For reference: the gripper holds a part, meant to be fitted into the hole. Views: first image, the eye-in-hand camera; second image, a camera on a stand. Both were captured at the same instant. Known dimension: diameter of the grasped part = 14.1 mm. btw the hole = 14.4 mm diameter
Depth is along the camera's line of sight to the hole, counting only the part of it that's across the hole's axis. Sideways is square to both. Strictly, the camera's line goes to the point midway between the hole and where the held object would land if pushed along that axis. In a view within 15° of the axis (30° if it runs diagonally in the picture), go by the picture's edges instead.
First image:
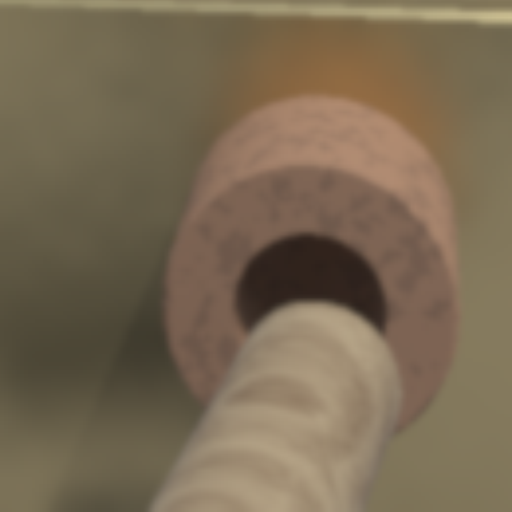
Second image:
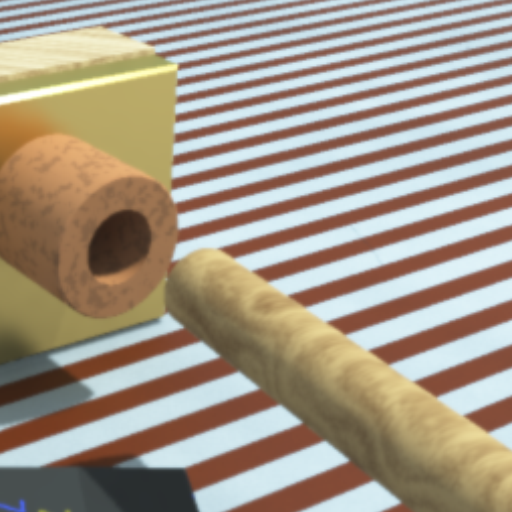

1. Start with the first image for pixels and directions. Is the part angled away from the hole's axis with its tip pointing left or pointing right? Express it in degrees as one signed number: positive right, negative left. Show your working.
Tip at x=318, y=386
20 mm back along its center line: x=274, y=481
If it were straight, that would be at x=307, y=485
The difference has a component of 33.5 px left
At about 13.18 px/mm, that's 33.5 / 13.18 = 2.5 mm
Its back end leans asin(2.5 / 20) = 7° that way, so its tip points right
Final answer: 7
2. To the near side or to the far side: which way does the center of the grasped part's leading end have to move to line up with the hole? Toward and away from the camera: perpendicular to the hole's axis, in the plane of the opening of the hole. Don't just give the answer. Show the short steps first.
The first image: tip at x=318, y=386, hole at x=310, y=310
The second image: tip at x=199, y=286, hole at x=119, y=247
Let g be the gap along the axis, d the offset away from the first image's camera, and s the offset to the right in the first image
s ≈ 1.5 mm
In the first image it looks 5.9 mm out along the axis: 0.33 g + 0.94 d - 0.01 s = 5.9
In the second image it looks 14.5 mm out along the axis: 0.71 g + 0.35 d + 0.61 s = 14.5
Solving: g = 19.4 mm, d = -0.5 mm
Final answer: far side
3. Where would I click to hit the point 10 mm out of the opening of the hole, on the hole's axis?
x=304, y=349
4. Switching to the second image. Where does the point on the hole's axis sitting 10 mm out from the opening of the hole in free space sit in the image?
x=155, y=269
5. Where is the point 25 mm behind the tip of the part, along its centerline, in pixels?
x=293, y=356
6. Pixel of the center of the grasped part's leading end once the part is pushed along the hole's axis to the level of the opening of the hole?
x=126, y=243
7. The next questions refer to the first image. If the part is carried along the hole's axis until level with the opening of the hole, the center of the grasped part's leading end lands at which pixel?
x=327, y=306
